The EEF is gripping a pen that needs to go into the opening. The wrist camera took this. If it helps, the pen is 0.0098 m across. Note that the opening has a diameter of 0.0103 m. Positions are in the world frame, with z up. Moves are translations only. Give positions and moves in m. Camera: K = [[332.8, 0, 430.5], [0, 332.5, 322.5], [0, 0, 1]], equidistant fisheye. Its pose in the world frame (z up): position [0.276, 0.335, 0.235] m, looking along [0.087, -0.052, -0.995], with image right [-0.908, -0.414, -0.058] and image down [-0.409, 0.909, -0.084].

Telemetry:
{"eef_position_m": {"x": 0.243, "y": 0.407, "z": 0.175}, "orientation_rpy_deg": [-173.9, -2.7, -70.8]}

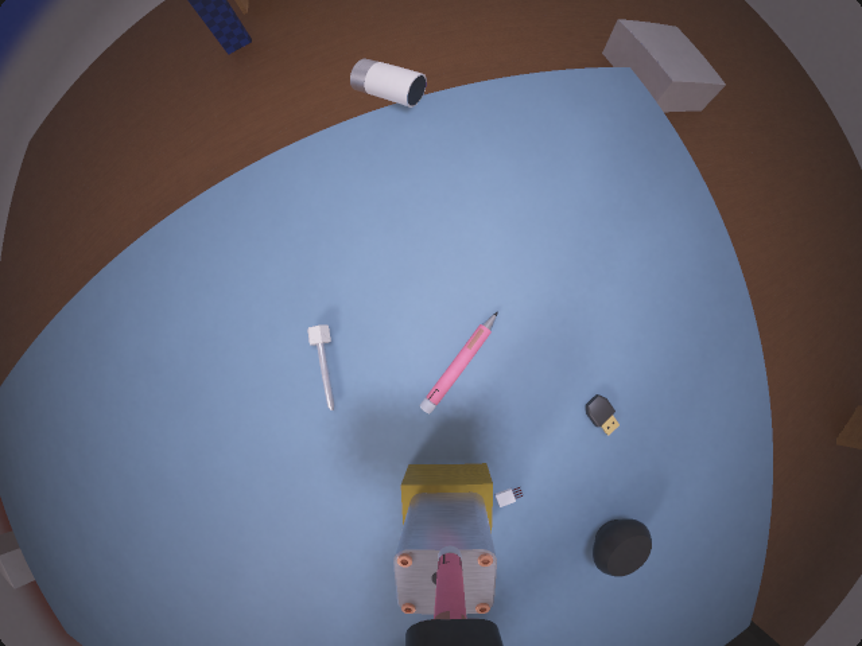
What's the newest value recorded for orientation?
[-173.9, -2.7, -70.8]

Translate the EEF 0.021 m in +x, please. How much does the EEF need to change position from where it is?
{"x": 0.021, "y": 0.000, "z": 0.000}

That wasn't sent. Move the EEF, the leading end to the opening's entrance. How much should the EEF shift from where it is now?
{"x": -0.004, "y": 0.015, "z": -0.001}
